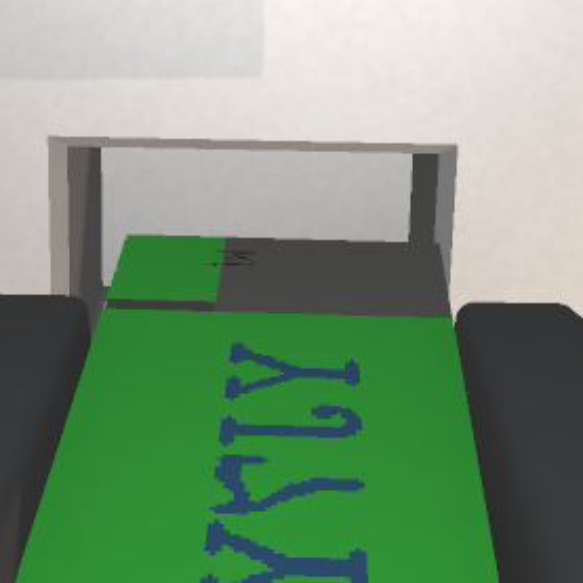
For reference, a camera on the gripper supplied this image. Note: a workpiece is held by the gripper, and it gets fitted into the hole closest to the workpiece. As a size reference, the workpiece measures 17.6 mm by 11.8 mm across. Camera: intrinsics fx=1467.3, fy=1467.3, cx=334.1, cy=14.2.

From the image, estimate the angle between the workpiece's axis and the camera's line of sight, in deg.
27 degrees

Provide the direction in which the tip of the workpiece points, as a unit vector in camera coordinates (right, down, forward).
[0.00, -0.27, 0.96]

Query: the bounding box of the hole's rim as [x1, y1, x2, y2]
[64, 152, 440, 412]

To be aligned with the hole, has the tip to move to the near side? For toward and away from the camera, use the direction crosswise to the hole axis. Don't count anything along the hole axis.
no

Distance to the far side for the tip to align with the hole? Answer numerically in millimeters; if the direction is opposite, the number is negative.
+3

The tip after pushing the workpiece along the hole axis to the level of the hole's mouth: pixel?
(282, 241)

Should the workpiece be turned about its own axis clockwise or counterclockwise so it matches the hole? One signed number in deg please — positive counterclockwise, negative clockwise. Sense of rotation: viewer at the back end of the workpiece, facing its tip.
0

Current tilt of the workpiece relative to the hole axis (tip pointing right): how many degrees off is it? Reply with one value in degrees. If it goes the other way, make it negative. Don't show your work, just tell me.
+1

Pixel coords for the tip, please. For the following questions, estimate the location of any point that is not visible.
(281, 325)

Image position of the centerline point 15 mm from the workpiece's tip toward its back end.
(271, 472)

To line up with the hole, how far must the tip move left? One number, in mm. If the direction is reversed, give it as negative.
+2

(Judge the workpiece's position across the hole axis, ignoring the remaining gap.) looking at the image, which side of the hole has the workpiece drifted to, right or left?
right

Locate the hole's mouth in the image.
(251, 286)

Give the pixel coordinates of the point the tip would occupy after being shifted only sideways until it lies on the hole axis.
(246, 375)

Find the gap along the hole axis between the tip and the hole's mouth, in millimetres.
12 mm
